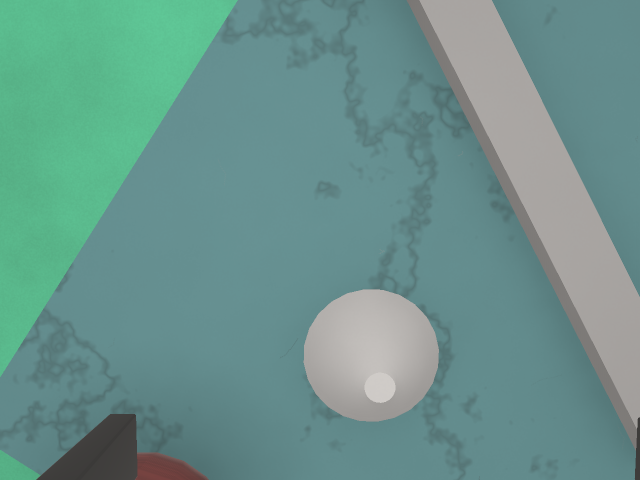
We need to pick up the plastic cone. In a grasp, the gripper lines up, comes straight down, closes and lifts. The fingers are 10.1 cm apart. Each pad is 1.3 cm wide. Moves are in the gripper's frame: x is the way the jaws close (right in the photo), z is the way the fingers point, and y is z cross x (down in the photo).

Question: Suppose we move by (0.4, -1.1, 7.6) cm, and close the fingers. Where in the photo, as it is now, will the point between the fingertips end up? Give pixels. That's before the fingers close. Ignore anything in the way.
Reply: (372, 312)

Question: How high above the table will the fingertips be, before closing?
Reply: 2.2 cm

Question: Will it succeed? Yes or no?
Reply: No
